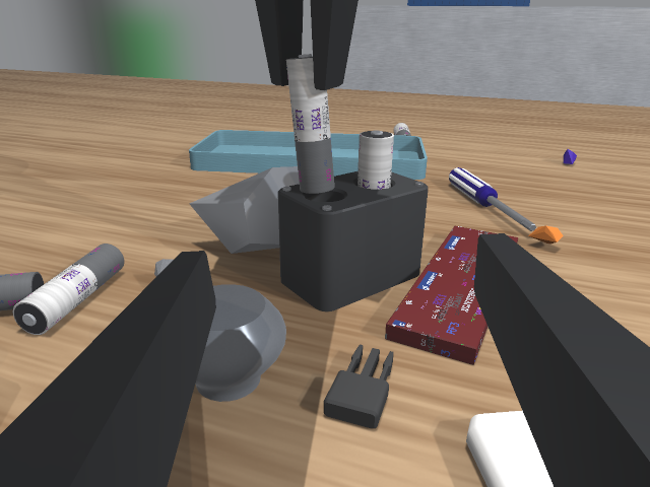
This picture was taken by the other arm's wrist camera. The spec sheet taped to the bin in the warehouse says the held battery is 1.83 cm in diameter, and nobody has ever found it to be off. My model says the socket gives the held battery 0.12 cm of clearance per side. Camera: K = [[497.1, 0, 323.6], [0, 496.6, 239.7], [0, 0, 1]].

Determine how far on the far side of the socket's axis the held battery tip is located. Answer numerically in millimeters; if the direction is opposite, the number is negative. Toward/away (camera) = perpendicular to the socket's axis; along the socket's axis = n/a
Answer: 5.2
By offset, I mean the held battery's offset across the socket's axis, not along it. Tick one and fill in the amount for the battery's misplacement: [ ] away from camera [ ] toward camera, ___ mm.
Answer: Away from camera, 5.2 mm
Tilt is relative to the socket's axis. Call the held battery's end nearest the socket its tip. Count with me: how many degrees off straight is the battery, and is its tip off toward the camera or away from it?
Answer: 3.0 degrees, toward the camera.
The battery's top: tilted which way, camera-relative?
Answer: Away from the camera.
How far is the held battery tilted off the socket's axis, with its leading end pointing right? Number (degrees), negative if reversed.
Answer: 5.3
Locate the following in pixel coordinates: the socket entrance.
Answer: x=324, y=194
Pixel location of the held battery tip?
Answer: x=317, y=189
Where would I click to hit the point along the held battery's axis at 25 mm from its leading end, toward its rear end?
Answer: x=312, y=141
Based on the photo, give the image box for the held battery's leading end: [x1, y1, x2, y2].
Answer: [300, 184, 334, 194]
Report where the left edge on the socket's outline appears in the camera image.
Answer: x=304, y=194
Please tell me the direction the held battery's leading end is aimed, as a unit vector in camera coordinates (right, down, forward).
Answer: [0.08, 0.93, 0.37]
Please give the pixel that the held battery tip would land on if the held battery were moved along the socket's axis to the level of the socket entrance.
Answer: x=317, y=190
